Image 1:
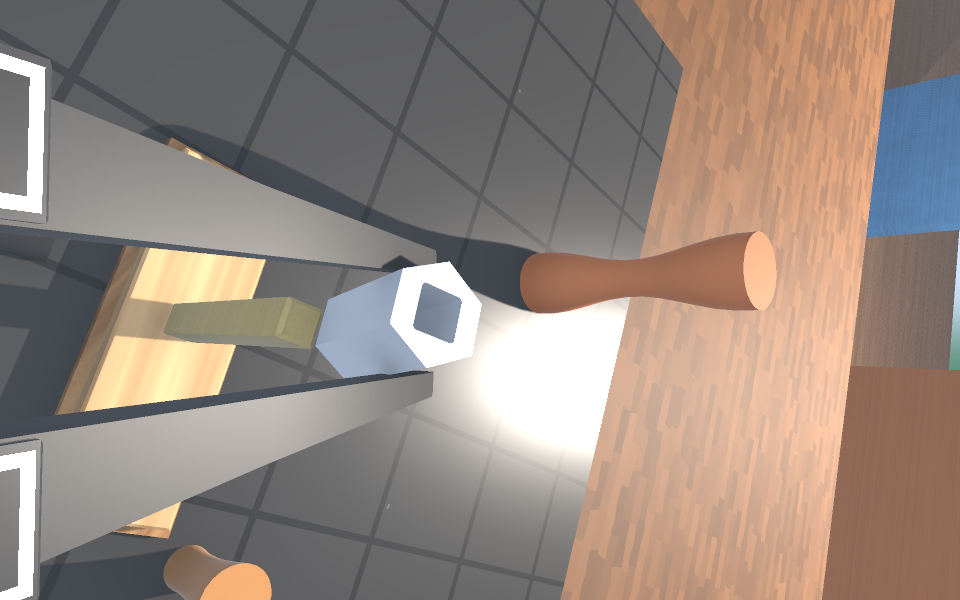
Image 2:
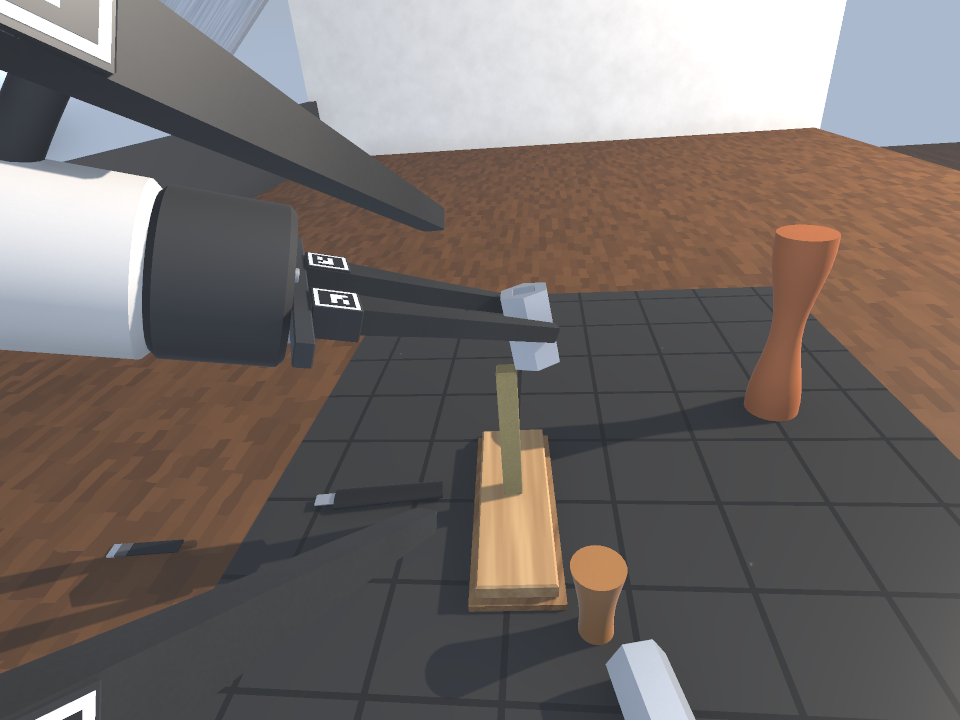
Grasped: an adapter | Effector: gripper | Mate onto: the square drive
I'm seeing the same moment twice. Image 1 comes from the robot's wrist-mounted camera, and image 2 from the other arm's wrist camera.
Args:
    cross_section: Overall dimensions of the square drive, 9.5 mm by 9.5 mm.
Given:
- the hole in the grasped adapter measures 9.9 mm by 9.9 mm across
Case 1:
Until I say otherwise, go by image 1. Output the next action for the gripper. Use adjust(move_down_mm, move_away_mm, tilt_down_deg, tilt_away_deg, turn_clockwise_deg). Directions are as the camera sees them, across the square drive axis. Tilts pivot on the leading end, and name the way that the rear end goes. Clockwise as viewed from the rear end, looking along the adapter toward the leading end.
adjust(-2.9, -13.8, 9, 6, -1)
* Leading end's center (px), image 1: (358, 336)
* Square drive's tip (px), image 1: (301, 323)
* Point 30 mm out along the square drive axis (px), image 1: (380, 322)
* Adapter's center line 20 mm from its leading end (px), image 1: (402, 323)
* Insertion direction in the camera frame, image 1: [-0.70, 0.01, 0.71]
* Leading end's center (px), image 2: (537, 361)
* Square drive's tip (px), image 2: (506, 368)
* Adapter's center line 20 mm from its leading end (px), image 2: (529, 319)
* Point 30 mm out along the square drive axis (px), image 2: (502, 307)
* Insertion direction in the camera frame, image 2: [0.07, 0.87, 0.48]
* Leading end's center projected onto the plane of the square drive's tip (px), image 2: (537, 365)
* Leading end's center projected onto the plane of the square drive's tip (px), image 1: (353, 336)
